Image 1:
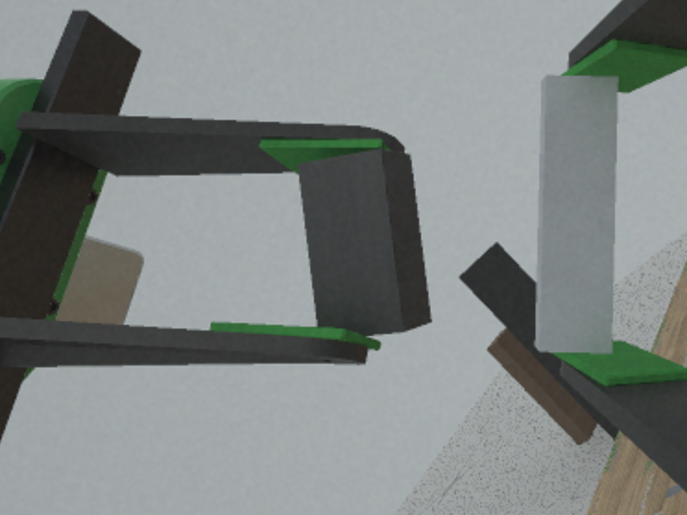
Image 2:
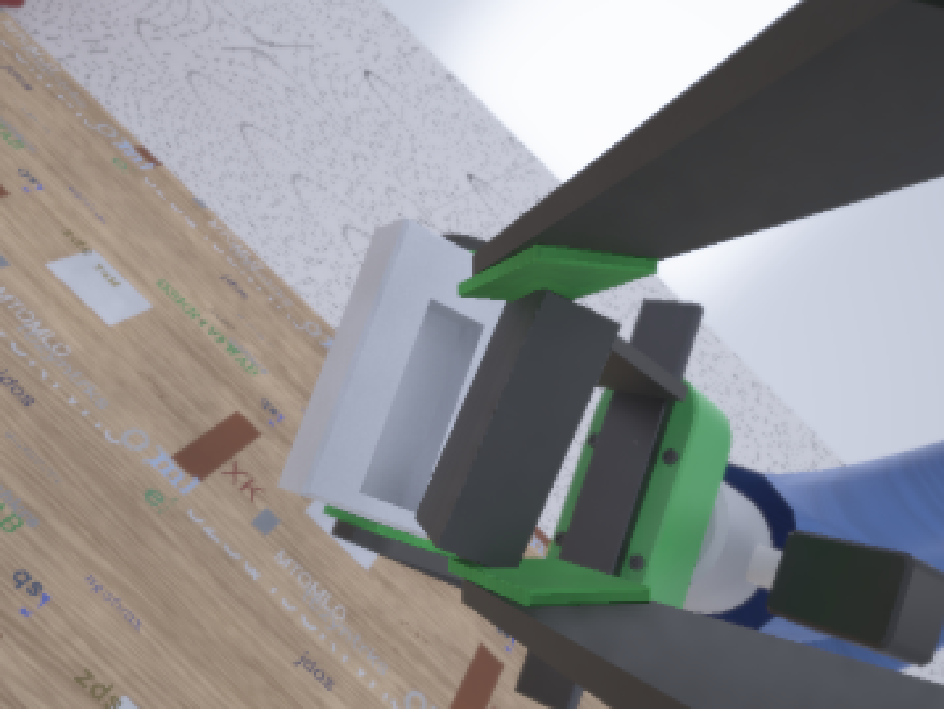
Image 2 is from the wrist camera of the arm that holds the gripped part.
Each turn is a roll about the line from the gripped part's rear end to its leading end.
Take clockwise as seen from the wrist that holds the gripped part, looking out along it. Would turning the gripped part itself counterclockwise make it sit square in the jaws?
Yes

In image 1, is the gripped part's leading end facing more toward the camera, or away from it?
Toward

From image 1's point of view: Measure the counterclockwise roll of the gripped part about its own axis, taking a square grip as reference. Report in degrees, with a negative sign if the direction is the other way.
20

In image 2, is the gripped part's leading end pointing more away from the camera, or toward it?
Away
